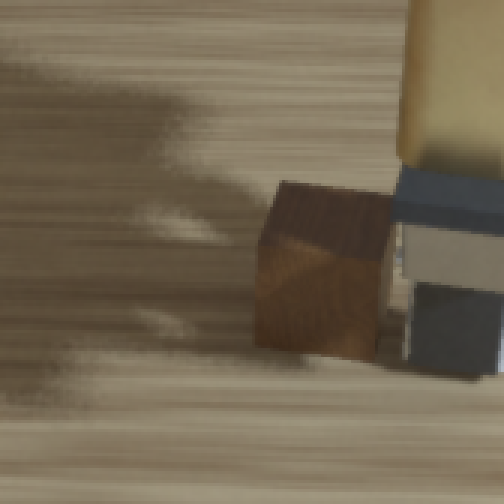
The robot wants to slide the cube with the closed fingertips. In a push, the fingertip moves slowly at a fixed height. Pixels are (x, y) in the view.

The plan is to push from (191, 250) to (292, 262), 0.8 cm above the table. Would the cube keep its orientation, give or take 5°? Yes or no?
No

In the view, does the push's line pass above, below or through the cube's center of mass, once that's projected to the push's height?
Above it

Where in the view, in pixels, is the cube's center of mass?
(326, 270)
